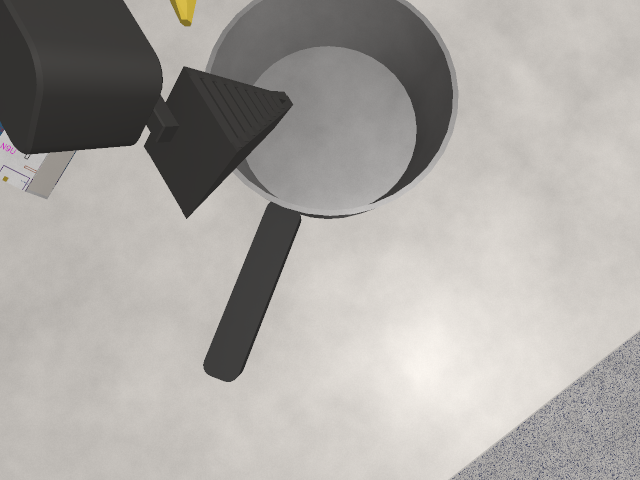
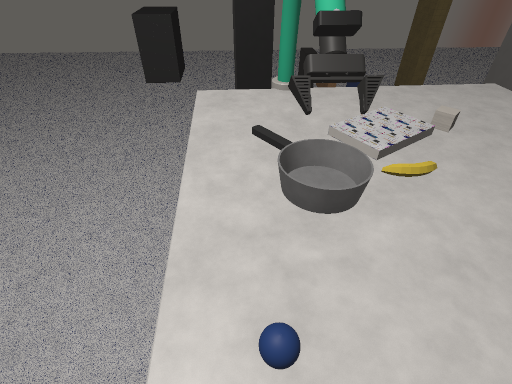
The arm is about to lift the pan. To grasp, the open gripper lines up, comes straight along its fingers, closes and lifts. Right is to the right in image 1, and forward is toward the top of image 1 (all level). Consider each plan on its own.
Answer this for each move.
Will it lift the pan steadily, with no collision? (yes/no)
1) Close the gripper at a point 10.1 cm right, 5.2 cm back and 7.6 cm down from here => no
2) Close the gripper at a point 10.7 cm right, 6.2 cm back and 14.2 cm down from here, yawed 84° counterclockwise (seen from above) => no
